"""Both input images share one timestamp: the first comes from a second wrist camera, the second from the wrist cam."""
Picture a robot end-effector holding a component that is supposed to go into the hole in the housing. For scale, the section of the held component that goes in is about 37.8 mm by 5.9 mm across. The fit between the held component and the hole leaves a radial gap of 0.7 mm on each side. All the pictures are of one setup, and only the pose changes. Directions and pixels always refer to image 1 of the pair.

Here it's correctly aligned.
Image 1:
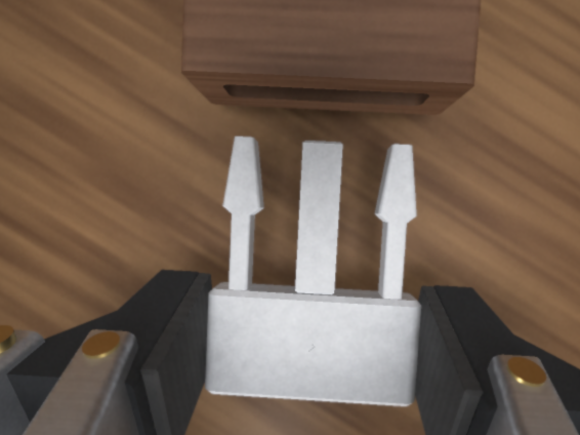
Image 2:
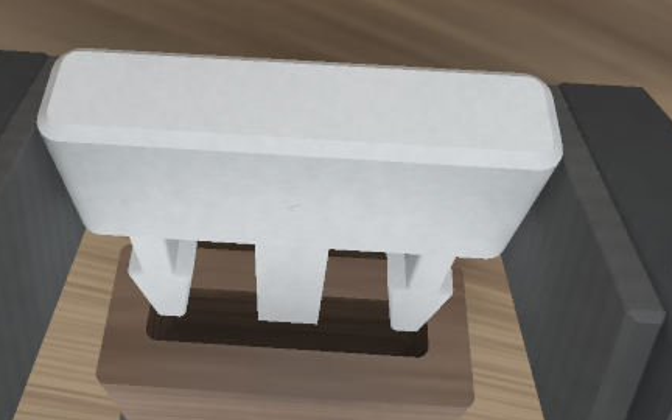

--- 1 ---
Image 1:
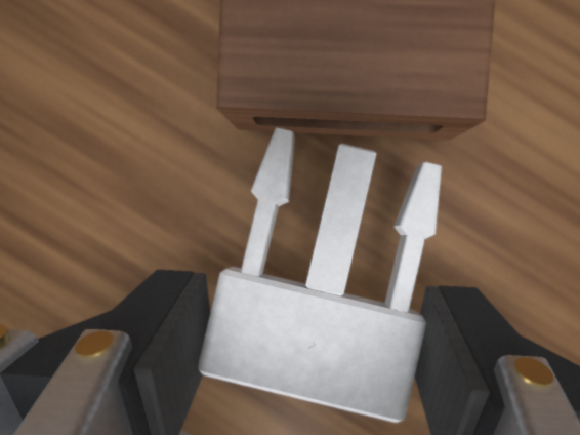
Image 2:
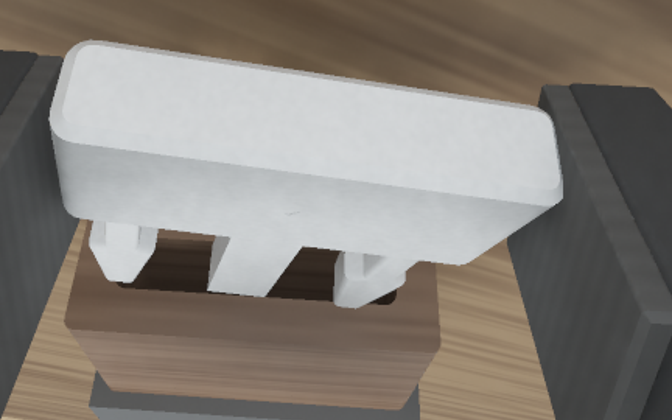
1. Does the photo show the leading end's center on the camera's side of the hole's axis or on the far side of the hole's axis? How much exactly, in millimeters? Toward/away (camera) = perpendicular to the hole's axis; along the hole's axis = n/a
Camera's side, 2.1 mm

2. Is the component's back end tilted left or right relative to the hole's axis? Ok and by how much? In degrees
Left, 10°

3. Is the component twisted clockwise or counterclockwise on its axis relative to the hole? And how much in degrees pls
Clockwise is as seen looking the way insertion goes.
0°

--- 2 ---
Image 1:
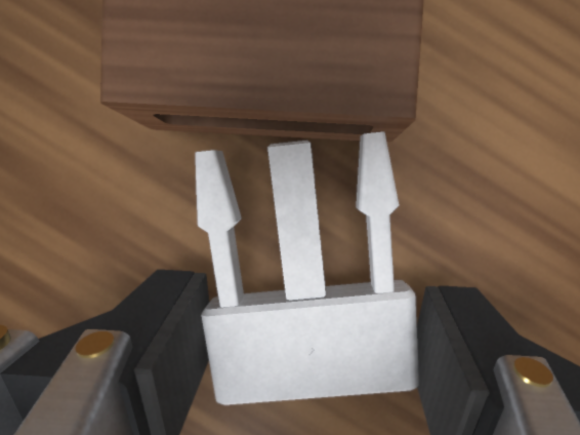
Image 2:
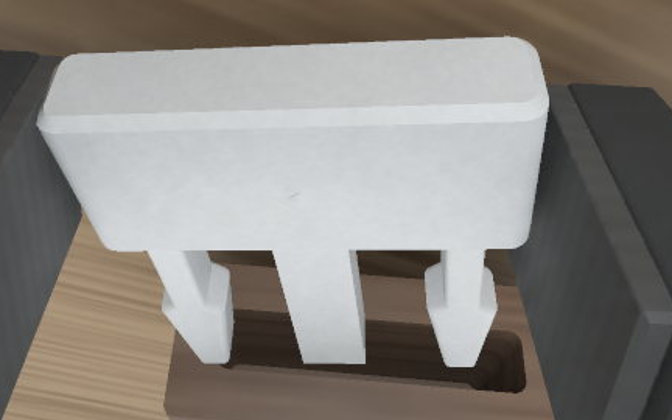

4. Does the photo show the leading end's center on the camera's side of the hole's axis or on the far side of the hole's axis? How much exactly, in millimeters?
Camera's side, 0.6 mm

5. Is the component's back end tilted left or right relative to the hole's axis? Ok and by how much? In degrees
Right, 10°

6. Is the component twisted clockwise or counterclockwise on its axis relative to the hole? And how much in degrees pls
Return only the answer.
Counterclockwise, 1°

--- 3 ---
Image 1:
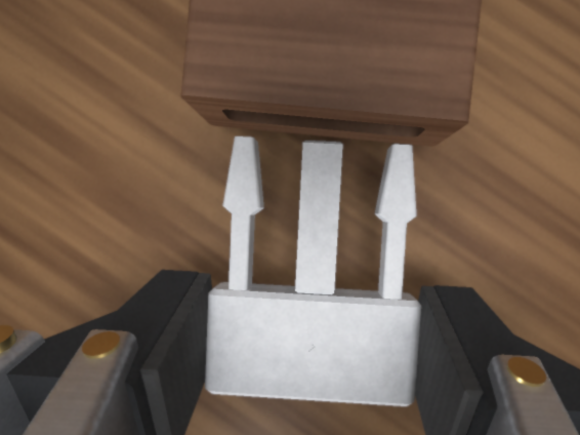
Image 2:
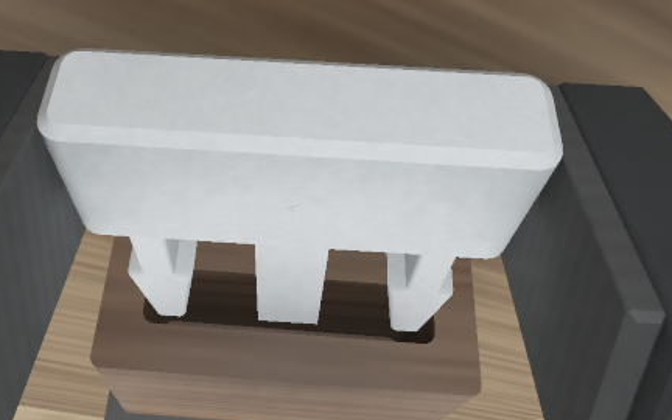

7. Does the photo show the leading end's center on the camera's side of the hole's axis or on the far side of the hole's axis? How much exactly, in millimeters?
Camera's side, 0.4 mm

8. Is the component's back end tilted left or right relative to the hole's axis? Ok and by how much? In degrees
Right, 3°

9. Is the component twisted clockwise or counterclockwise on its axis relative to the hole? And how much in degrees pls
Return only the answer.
0°
